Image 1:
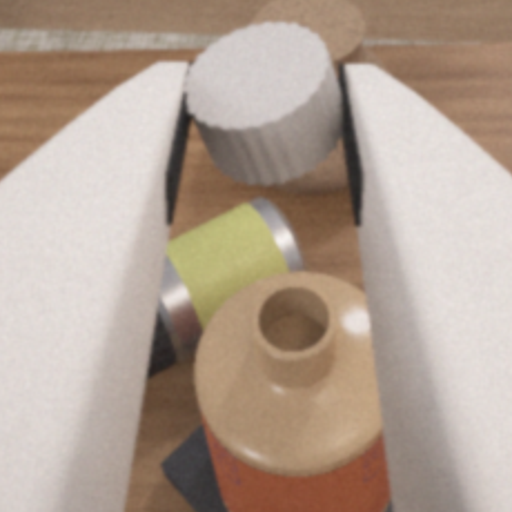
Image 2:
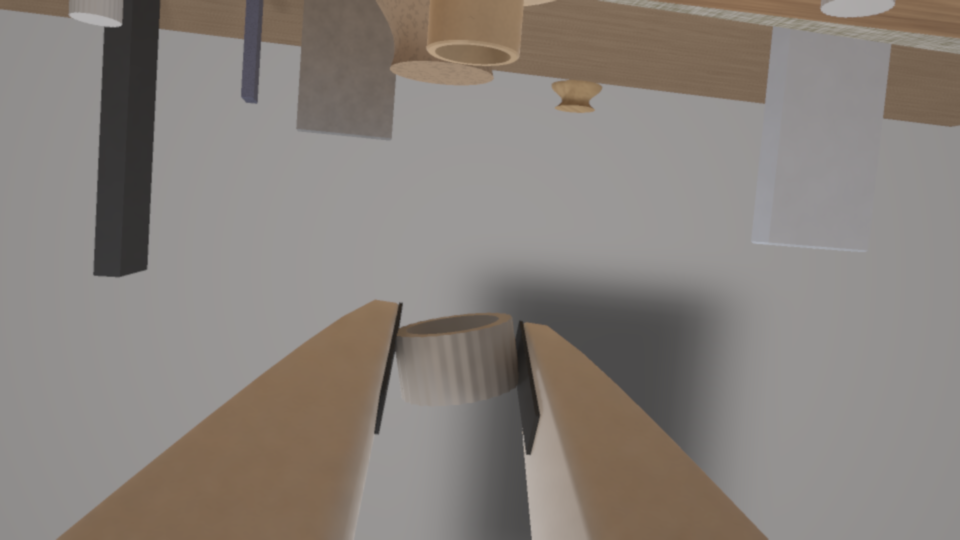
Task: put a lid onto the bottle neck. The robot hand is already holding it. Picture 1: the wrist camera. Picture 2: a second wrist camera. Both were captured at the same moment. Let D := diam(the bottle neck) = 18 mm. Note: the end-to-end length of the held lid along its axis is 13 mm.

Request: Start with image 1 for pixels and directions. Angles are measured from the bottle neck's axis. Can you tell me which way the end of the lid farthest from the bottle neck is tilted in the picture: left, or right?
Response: Left
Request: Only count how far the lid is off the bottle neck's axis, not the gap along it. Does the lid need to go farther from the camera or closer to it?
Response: Closer to the camera, by 3.4 mm.
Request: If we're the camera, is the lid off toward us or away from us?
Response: away from us
